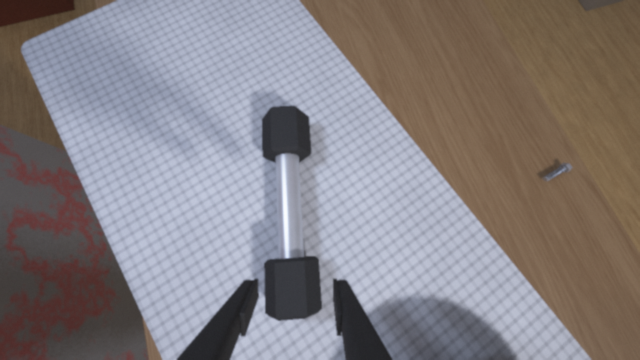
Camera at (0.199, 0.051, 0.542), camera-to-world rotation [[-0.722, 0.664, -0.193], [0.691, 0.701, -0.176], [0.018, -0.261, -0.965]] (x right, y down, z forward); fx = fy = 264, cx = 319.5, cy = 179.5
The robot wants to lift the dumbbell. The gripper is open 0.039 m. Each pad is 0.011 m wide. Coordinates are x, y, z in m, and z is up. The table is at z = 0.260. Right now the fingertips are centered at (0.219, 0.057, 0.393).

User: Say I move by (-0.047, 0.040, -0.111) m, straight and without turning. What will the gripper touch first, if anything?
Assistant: Nothing

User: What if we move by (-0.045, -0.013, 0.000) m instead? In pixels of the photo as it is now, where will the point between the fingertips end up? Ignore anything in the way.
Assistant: (339, 211)

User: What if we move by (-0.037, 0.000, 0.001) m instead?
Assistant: (345, 238)
